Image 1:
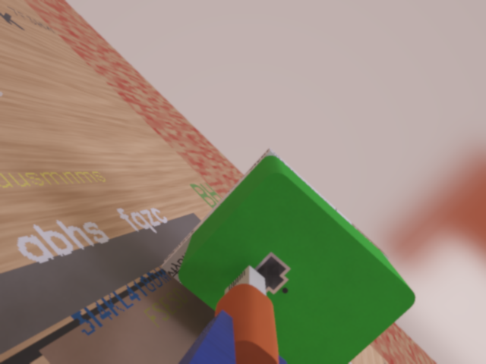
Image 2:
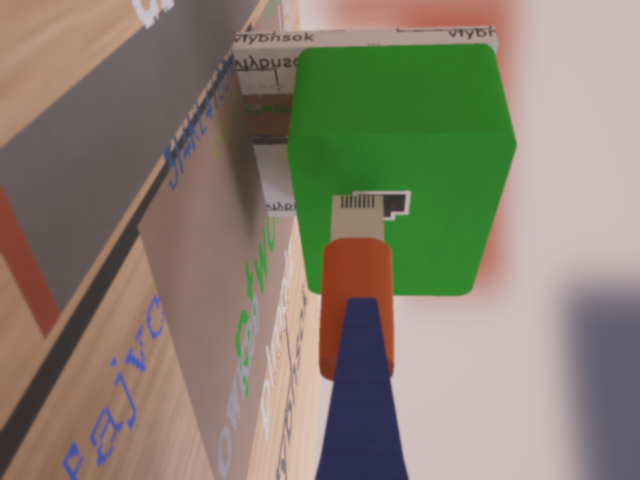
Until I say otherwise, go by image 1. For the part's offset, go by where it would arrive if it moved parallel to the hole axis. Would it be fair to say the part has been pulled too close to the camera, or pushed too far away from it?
pushed

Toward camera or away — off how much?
0.8 mm away from the camera.

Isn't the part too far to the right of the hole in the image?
No

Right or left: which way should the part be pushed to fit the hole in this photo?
It should be pushed to the right.

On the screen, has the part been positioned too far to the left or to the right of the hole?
It has been positioned too far to the left.
